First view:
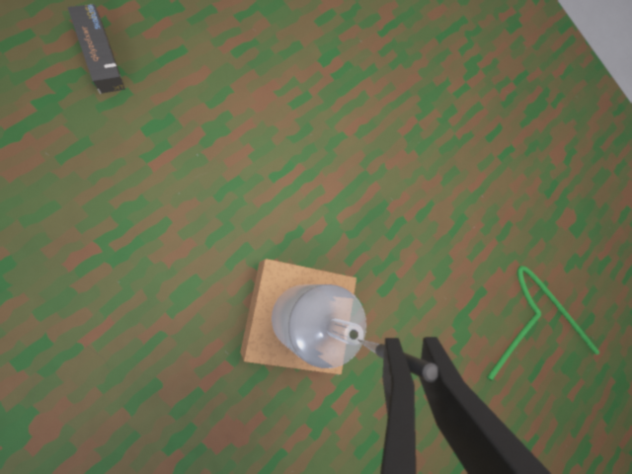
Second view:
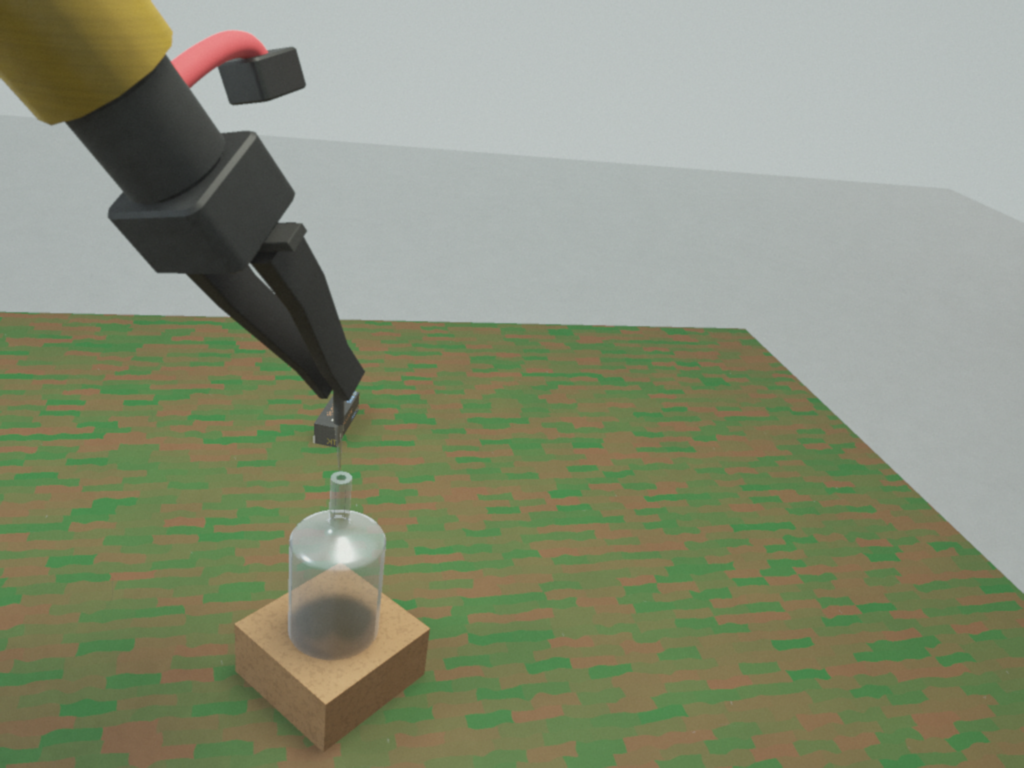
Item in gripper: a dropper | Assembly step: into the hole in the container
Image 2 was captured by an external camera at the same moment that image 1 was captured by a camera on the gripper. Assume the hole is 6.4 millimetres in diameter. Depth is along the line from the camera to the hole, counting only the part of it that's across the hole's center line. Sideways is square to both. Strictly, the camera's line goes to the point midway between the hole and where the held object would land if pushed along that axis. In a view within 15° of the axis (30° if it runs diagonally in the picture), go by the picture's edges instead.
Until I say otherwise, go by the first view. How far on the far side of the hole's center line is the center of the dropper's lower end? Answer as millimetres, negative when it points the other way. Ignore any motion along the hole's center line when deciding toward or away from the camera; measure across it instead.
1
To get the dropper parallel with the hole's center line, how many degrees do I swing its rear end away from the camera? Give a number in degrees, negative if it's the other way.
3.3
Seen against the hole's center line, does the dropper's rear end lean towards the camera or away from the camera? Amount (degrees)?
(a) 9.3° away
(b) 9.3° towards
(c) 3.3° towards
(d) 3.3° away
c
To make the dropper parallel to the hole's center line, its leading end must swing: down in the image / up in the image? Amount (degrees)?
down, 1.3°
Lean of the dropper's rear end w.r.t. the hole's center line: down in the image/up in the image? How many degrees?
down, 1.3°
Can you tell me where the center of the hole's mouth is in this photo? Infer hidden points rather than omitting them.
(353, 334)
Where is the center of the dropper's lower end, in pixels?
(358, 340)
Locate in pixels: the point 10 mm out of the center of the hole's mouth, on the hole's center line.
(360, 336)
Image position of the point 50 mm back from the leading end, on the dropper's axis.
(394, 356)
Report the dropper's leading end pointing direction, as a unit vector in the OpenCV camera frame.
[-0.22, 0.13, 0.97]
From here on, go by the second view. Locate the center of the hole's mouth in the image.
(341, 477)
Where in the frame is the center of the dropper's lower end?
(339, 471)
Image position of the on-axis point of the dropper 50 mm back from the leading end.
(338, 400)
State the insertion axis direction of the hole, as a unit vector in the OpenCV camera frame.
[-0.14, 0.87, 0.48]
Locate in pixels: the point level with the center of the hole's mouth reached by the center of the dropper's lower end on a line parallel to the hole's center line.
(339, 479)
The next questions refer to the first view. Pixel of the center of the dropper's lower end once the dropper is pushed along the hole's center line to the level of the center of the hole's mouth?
(354, 338)
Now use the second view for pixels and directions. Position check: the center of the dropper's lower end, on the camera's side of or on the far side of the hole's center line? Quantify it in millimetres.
camera's side, 2 mm
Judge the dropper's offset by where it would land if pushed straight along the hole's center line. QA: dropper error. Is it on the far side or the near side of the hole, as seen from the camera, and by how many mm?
Near side, 2 mm
